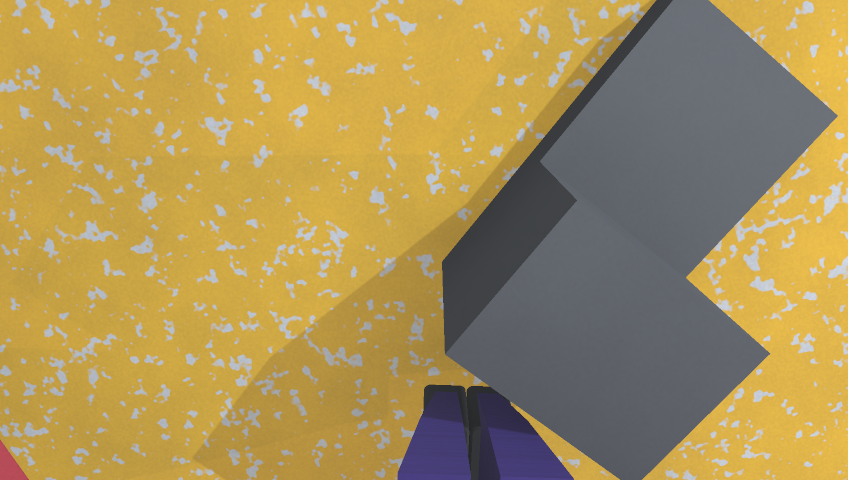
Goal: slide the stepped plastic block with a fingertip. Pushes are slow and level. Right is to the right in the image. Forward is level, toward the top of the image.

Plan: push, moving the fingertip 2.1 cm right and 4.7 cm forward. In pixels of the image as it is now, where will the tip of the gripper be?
[560, 234]

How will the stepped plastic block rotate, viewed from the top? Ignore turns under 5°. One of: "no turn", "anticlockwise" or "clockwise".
clockwise

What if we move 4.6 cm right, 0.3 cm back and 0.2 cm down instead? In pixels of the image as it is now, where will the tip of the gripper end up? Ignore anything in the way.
[645, 420]
